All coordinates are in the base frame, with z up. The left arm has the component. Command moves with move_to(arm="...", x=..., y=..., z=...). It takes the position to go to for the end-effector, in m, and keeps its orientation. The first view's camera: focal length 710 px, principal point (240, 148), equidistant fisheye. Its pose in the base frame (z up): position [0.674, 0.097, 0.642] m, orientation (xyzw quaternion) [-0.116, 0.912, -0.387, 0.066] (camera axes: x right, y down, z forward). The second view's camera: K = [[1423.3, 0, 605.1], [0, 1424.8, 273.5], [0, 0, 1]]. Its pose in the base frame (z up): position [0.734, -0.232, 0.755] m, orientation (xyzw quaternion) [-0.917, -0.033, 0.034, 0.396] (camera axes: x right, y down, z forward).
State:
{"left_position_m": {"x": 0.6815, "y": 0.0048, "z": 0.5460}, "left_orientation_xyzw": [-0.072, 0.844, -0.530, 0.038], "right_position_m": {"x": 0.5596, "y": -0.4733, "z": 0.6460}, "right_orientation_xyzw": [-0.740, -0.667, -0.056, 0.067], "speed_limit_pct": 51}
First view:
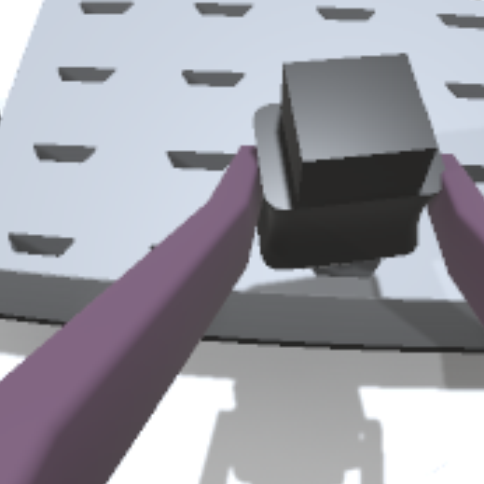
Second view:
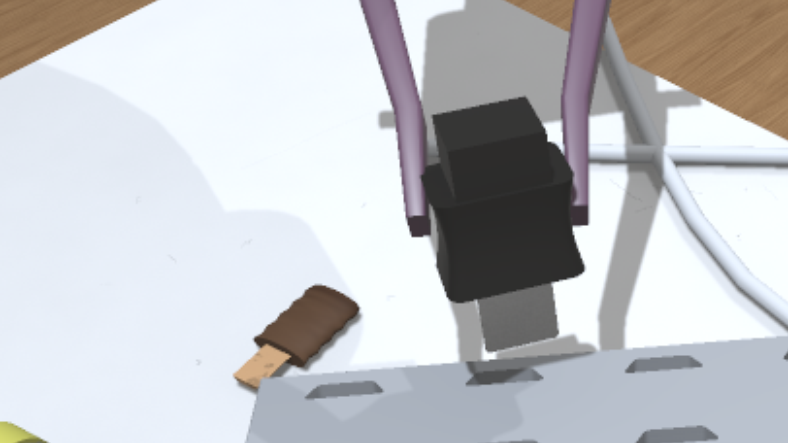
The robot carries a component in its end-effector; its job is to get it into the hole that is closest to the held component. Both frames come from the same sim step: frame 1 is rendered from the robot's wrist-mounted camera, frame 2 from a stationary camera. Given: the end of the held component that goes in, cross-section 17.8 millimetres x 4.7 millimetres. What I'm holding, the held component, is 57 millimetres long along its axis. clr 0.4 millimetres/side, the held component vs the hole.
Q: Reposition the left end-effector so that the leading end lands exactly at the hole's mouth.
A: move_to(arm="left", x=0.6775, y=0.0003, z=0.5380)
